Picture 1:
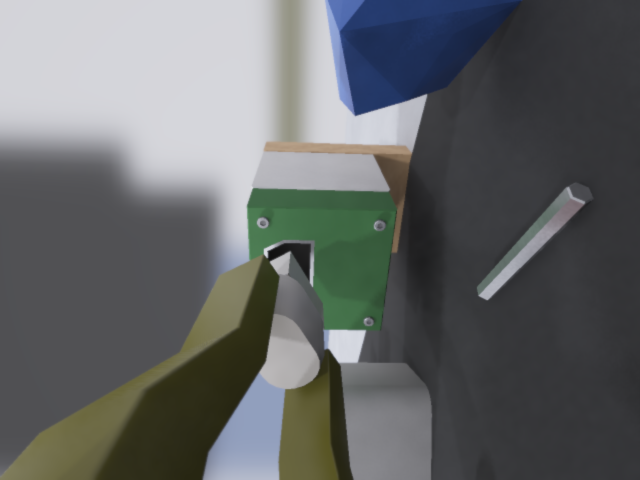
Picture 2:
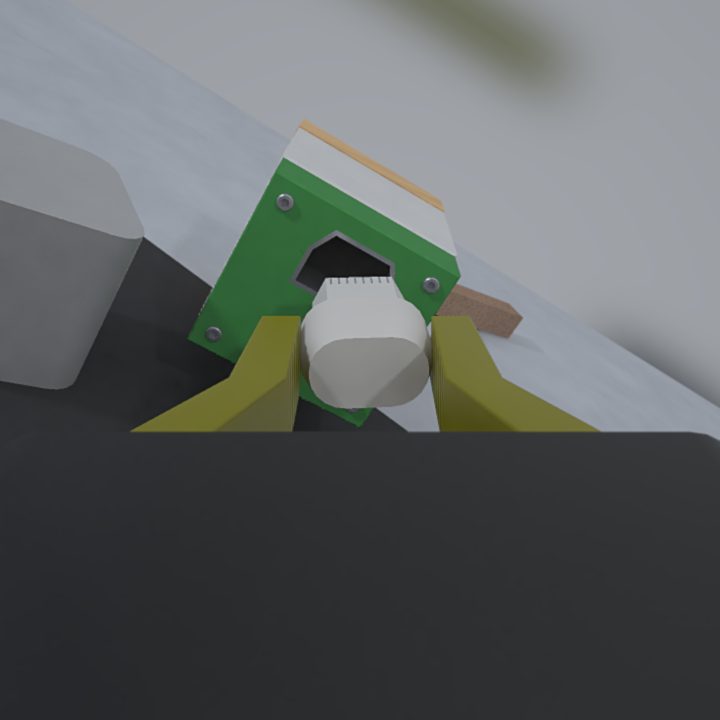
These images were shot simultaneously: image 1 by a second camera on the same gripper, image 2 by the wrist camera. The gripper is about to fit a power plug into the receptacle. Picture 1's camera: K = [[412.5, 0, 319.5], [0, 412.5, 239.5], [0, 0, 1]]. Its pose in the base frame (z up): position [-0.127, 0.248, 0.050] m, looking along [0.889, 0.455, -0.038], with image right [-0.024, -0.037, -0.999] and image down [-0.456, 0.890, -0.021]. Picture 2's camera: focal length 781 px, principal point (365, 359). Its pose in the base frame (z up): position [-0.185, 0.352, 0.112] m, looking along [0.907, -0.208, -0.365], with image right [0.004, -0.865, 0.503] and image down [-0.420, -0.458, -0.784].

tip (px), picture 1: (287, 287)
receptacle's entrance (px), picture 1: (289, 269)
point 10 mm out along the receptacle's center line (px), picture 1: (287, 285)
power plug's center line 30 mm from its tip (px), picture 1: (281, 345)
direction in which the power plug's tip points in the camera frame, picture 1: [-0.02, -0.38, 0.92]
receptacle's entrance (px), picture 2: (348, 276)
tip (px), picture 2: (358, 306)
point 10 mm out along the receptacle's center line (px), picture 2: (346, 289)
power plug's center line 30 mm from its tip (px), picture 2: (368, 366)
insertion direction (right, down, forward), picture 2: [0.01, -0.42, 0.91]
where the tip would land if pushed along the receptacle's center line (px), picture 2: (360, 283)
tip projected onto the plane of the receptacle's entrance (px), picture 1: (289, 261)
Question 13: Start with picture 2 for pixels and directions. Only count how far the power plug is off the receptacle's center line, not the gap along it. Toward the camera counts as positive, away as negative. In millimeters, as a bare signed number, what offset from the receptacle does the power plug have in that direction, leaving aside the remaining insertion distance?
-1.7
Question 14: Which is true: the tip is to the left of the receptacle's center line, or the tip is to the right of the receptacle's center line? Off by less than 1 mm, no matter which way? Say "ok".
right
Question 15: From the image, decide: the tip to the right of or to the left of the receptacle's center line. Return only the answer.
right
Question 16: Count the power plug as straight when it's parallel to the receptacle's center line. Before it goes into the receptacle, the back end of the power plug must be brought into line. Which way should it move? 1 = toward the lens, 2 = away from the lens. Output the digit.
1
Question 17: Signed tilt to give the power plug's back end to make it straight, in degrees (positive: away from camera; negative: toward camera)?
-2°
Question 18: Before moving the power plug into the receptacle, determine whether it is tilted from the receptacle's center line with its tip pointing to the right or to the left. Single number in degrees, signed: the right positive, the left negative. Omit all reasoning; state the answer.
-5
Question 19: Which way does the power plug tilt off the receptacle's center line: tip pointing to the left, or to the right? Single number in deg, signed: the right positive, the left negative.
-5
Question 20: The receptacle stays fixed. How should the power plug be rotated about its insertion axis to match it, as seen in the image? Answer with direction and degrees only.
clockwise 30 degrees
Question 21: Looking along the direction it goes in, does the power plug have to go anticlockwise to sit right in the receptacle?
No
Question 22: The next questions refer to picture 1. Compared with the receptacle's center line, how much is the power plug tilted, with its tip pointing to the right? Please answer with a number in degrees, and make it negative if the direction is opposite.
1
